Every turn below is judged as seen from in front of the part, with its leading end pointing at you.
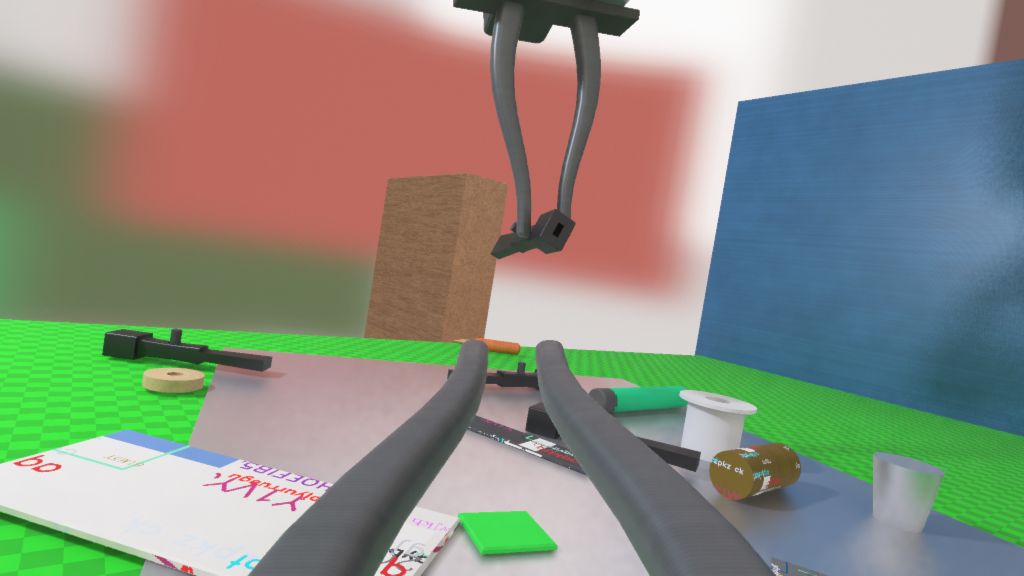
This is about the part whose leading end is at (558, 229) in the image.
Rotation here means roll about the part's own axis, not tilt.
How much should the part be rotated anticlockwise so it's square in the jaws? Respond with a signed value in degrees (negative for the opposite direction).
29
